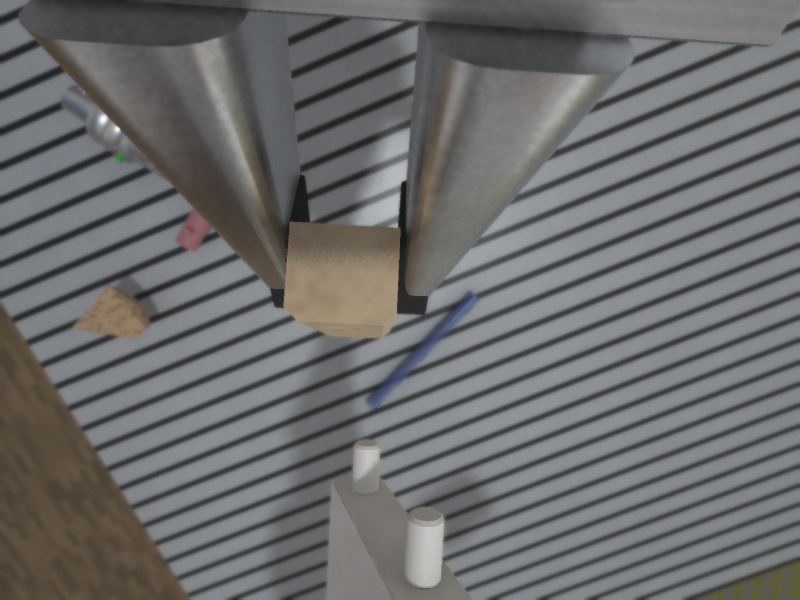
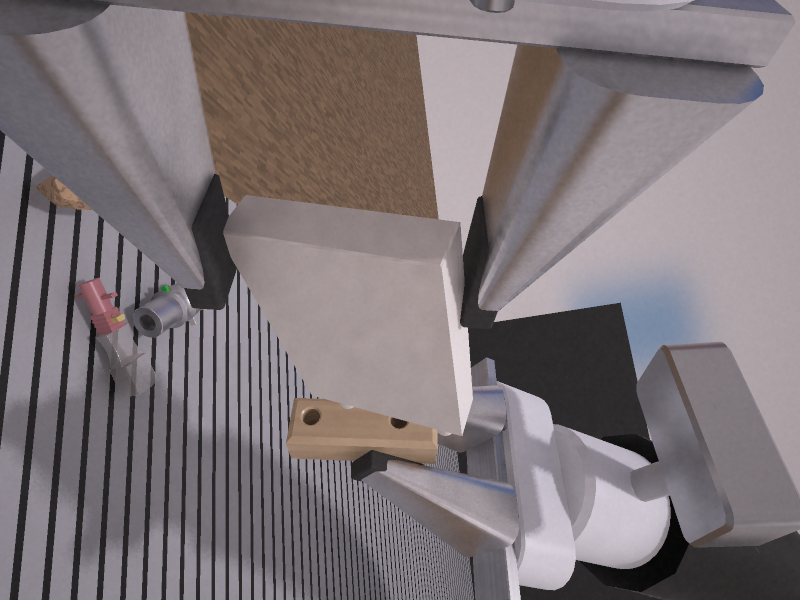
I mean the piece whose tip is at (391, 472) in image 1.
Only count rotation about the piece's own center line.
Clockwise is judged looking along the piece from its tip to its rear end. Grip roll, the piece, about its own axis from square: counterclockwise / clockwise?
Counterclockwise
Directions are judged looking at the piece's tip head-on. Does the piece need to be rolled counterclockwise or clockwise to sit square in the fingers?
Clockwise
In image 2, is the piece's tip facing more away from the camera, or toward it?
Away
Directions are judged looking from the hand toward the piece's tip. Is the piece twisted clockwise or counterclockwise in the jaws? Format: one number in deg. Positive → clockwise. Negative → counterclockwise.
18
